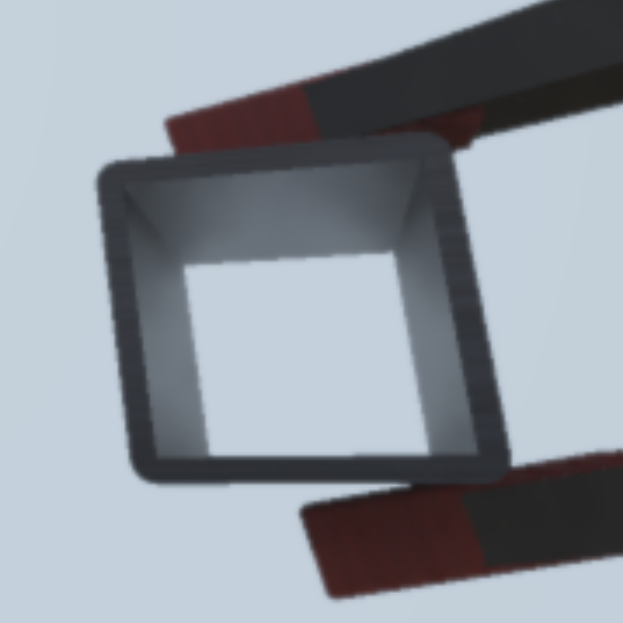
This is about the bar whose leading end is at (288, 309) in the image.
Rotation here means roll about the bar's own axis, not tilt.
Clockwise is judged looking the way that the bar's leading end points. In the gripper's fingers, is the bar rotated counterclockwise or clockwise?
Counterclockwise
